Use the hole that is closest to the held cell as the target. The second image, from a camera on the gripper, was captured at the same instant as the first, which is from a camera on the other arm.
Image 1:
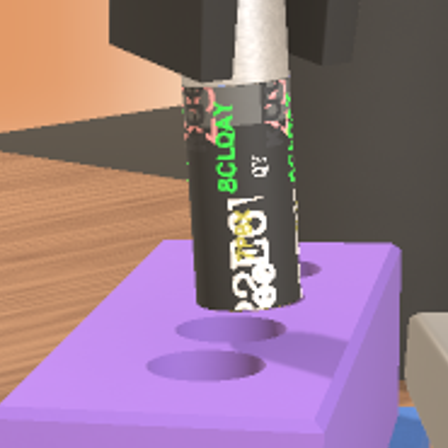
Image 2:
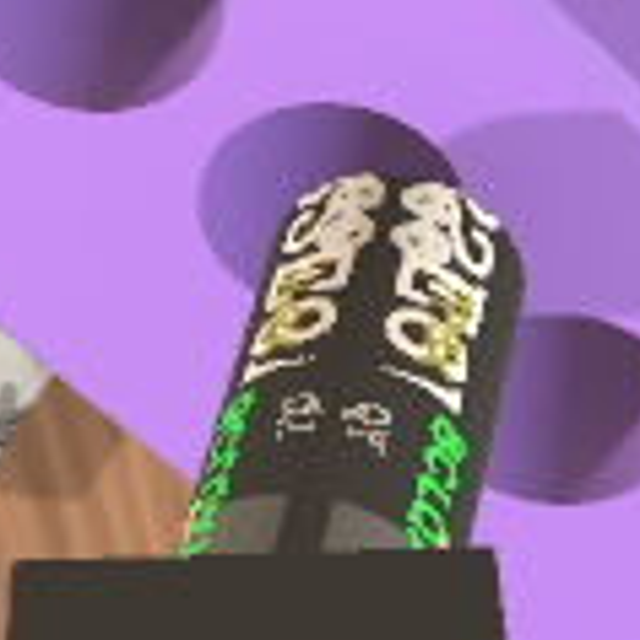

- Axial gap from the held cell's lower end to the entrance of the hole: 4.7 mm
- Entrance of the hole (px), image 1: (230, 329)
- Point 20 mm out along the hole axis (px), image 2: (284, 452)
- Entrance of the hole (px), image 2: (332, 214)
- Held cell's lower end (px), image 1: (248, 302)
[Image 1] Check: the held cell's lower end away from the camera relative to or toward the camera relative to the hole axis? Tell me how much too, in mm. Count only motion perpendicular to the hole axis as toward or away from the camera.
Toward, 3.4 mm
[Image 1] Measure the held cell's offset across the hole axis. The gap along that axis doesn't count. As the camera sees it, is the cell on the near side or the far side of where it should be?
the near side
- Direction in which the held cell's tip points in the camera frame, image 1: [0.09, 0.97, 0.22]
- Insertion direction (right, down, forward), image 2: [0.19, -0.74, 0.64]
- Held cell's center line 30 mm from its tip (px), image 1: (235, 82)
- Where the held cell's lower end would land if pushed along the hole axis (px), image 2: (406, 219)
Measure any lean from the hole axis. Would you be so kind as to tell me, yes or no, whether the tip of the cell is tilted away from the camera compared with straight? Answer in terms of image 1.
No
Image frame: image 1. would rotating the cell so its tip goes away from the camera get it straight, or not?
yes
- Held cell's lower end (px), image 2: (397, 271)
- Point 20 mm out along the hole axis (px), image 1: (229, 187)
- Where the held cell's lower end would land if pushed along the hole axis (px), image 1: (249, 334)
